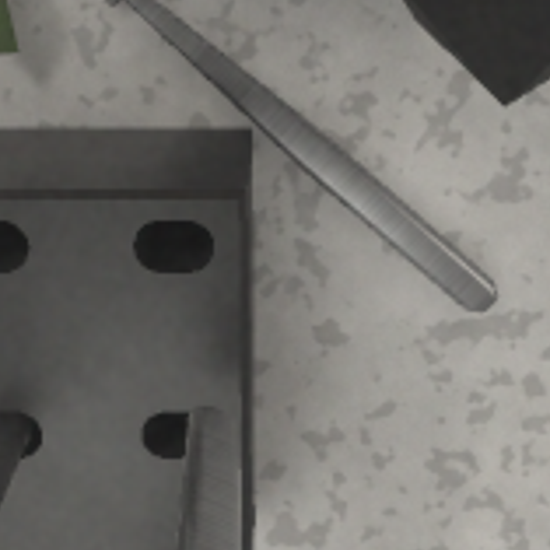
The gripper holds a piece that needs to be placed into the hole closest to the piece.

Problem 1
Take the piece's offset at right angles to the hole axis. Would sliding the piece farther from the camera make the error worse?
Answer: No

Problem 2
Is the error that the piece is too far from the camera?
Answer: No

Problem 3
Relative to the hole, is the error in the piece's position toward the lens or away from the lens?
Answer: Toward the lens

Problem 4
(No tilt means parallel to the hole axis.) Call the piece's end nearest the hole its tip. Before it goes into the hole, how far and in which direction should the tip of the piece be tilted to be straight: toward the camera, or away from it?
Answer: 4° toward the camera

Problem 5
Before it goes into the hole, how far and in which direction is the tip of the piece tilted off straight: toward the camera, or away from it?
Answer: 4° away from the camera

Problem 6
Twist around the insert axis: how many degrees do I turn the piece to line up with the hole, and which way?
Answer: 26°, counterclockwise

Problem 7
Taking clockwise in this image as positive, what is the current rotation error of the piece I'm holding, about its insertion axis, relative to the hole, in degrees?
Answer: +26°

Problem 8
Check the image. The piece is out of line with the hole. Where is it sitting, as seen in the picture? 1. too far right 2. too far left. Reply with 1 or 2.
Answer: 1

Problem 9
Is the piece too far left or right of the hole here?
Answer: right
